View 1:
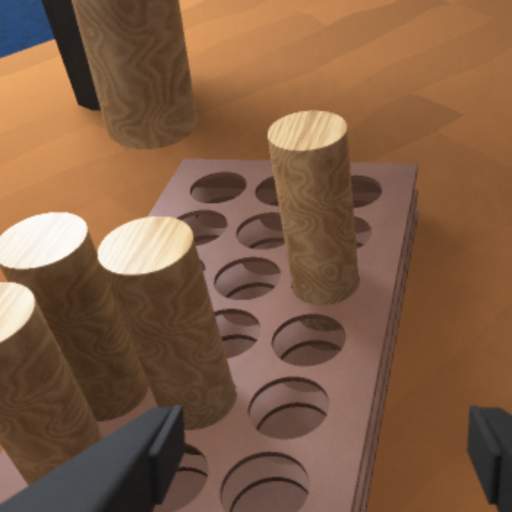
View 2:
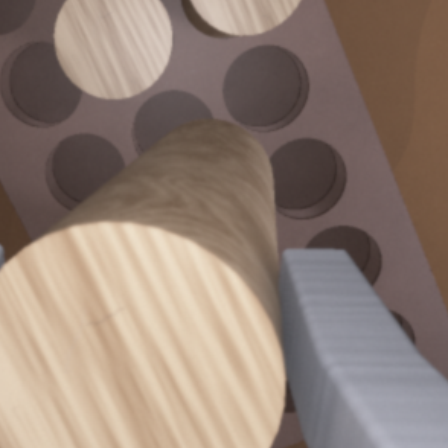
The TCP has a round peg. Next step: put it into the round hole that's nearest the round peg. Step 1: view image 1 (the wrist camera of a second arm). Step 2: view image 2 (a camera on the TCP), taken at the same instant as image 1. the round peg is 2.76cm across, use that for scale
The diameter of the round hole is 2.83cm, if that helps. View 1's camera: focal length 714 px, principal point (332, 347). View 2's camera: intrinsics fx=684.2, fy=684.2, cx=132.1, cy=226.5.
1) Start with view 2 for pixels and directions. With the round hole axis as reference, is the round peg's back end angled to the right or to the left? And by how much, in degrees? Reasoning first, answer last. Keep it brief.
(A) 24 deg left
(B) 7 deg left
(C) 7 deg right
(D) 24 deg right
Leading end at (208, 182)
50 mm back along its center line: (180, 243)
If it were straight, that would be at (225, 250)
The difference has a component of 44.4 px to the left
At about 6.87 px/mm, that's 44.4 / 6.87 = 6.5 mm
Its back end leans asin(6.5 / 50) = 7° that way, so its leading end points to the right
=> B
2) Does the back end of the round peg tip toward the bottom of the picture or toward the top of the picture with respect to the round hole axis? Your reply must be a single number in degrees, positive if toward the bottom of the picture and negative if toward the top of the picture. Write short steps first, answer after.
Leading end at (208, 182)
50 mm back along its center line: (180, 243)
If it were straight, that would be at (225, 250)
The difference has a component of 5.6 px toward the top of the picture
At about 6.55 px/mm, that's 5.6 / 6.55 = 0.9 mm
Its back end leans asin(0.9 / 50) = 1° that way, so its leading end points toward the bottom of the picture
=> -1
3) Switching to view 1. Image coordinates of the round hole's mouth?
(224, 333)
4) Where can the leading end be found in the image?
(152, 122)
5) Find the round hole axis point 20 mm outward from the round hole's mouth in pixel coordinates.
(213, 294)
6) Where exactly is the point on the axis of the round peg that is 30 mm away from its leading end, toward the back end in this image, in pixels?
(131, 26)
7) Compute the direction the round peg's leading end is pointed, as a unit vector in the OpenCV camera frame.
[-0.01, 0.64, 0.77]
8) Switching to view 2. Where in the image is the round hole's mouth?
(173, 132)
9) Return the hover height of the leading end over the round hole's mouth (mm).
86.4 mm
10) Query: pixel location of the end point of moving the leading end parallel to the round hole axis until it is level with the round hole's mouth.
(195, 132)
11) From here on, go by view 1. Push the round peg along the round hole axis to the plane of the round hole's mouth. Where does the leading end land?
(210, 326)
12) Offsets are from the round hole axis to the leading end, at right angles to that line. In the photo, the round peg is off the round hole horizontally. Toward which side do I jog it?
The right side
